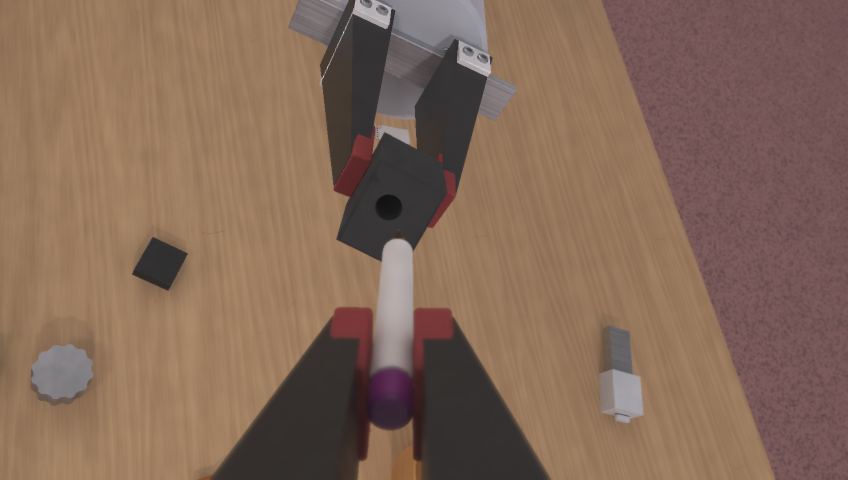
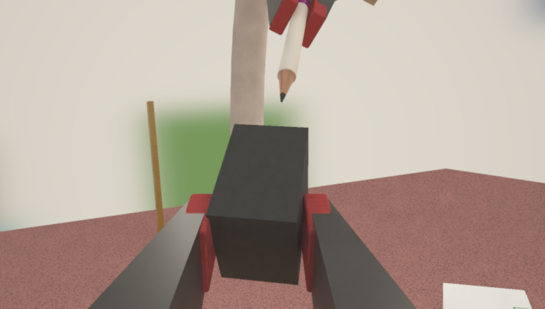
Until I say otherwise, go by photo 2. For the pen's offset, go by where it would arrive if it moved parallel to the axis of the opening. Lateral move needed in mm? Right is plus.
3.3 mm

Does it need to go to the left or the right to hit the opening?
right

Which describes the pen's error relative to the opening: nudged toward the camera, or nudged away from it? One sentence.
It's nudged toward the camera.

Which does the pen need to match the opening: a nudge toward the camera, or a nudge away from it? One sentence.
It needs a nudge away from the camera.
